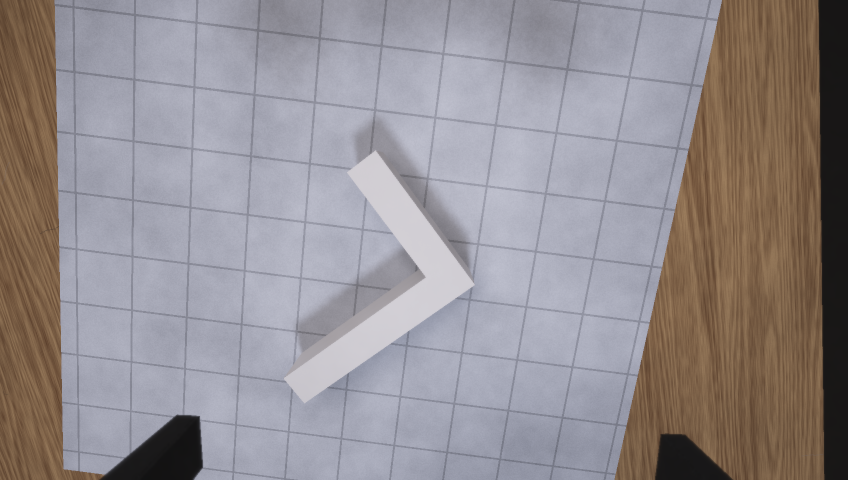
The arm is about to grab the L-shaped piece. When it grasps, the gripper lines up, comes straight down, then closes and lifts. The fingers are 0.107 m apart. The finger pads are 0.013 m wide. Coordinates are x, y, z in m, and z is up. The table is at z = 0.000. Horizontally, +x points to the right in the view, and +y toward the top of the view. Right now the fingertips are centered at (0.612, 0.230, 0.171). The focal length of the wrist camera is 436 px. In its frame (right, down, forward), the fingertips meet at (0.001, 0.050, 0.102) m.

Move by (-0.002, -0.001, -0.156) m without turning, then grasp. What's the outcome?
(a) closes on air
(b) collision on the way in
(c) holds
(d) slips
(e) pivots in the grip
c
